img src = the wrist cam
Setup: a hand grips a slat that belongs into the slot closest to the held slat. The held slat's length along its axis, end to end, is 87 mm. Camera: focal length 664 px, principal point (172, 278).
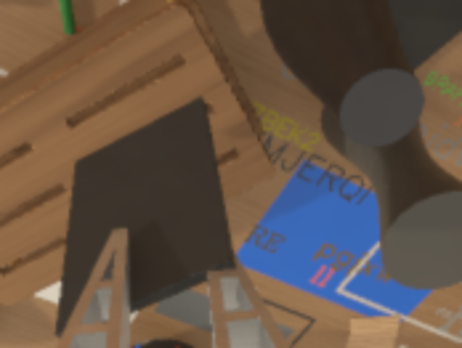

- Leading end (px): (139, 133)
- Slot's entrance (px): (124, 92)
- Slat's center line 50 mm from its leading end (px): (140, 217)
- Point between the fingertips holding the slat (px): (165, 232)
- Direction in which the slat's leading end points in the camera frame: [-0.05, -0.66, 0.75]
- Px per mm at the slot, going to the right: 2.6
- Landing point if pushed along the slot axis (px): (139, 102)

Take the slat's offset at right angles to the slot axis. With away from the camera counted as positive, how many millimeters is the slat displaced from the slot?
3 mm

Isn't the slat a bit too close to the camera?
No

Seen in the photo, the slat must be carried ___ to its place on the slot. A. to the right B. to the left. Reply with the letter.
B

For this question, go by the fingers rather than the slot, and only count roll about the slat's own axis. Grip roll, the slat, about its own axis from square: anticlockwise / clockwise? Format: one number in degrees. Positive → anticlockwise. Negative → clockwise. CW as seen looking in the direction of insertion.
23

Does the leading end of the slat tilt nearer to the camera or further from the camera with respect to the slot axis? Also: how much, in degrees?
Nearer, 2°
